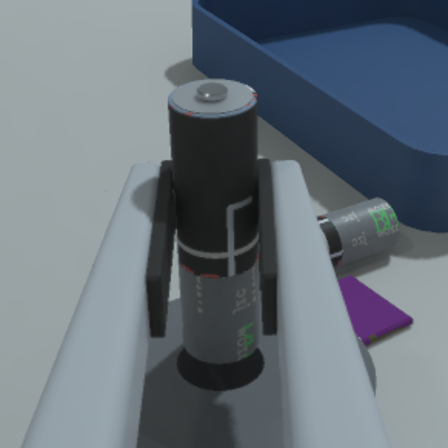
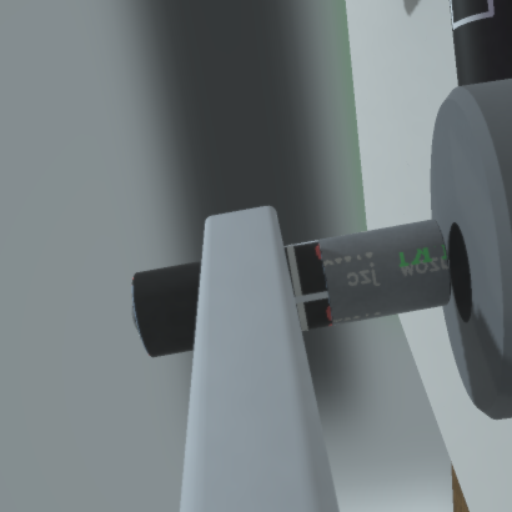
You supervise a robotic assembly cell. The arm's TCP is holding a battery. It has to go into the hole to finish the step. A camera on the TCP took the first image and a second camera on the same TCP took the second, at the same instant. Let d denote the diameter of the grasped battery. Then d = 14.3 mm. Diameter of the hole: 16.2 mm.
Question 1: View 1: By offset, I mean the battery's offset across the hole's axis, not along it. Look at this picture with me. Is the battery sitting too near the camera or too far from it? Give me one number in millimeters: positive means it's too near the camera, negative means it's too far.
-3.6 mm

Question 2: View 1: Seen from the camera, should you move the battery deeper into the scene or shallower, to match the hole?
Shallower

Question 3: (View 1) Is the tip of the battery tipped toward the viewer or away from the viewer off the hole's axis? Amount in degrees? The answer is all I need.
2° away

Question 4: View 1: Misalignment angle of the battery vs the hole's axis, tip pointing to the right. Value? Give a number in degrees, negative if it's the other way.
1
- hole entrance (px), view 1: (220, 361)
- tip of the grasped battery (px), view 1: (221, 340)
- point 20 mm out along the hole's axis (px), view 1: (220, 271)
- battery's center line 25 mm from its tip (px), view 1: (217, 227)
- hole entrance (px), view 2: (459, 273)
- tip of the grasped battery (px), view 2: (441, 262)
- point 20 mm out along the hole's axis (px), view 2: (336, 290)
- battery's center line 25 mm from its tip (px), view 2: (291, 288)
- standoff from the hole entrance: 2.2 mm
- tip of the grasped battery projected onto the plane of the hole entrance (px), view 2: (454, 260)
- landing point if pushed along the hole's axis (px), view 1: (221, 349)

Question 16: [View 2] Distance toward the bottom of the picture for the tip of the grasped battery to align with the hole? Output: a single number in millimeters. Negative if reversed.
2.2

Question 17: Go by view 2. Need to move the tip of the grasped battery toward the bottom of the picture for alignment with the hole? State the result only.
yes
